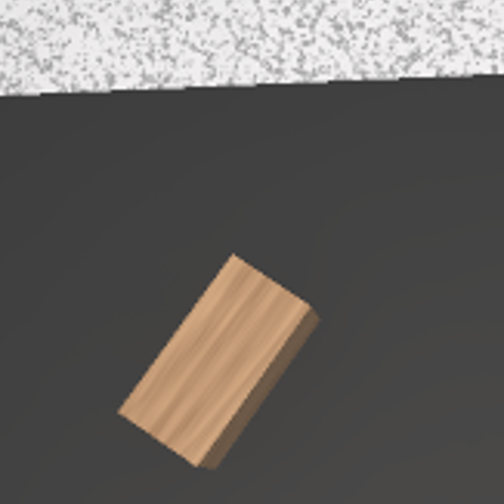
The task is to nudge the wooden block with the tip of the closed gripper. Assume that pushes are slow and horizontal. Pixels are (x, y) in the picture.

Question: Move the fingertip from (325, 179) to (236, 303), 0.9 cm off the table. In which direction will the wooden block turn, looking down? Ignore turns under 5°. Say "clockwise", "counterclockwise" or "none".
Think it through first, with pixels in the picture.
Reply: In the picture, it goes mostly down.
The center of mass is at (224, 363).
The push's line passes left of the center of mass.
Pushing down, left of the center of mass, turns it counterclockwise.
Answer: counterclockwise
